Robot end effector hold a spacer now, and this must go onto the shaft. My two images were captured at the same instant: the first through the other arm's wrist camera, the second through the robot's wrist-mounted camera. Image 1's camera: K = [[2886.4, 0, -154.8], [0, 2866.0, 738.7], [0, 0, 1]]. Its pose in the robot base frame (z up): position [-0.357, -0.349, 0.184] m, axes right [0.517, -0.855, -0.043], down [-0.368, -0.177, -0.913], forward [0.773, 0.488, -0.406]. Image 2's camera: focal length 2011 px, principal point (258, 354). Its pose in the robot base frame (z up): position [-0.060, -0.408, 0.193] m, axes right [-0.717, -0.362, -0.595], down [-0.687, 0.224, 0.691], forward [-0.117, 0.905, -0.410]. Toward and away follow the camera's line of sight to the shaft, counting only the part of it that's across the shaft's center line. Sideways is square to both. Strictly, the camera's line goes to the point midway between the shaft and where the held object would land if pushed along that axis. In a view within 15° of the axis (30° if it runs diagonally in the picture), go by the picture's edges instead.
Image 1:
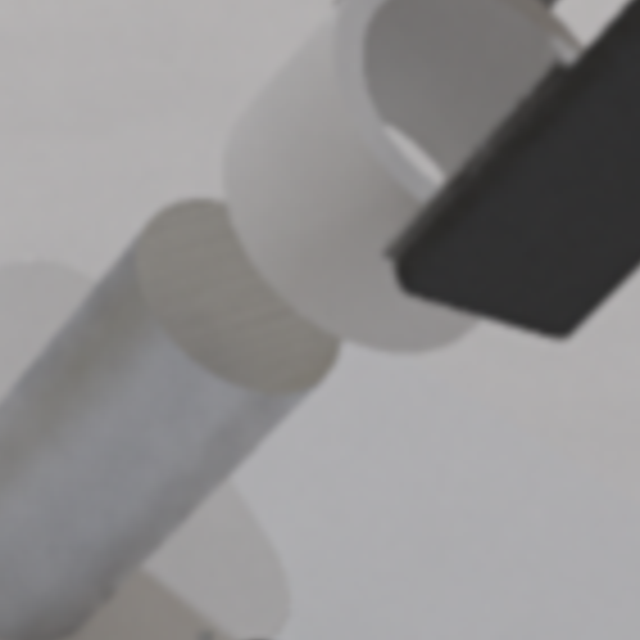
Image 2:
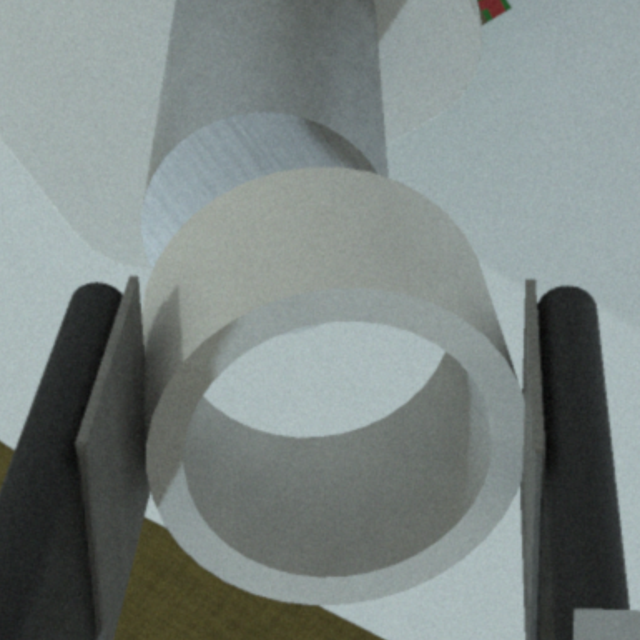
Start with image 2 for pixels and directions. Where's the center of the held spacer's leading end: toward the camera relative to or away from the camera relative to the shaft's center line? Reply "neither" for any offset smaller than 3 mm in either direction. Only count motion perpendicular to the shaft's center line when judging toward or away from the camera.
neither
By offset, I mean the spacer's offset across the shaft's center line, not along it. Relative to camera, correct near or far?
Far
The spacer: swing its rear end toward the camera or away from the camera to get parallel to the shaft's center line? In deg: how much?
toward, 1°
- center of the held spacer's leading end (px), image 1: (361, 215)
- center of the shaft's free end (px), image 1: (240, 295)
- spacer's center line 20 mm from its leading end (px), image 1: (471, 106)
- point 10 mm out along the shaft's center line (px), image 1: (289, 240)
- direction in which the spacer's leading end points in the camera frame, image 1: [-0.38, 0.38, 0.85]
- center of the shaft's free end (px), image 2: (266, 227)
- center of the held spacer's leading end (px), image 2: (314, 321)
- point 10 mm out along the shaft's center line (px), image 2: (264, 274)
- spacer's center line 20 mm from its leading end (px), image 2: (336, 444)
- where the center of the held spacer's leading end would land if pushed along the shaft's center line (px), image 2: (314, 217)
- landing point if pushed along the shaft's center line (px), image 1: (252, 333)
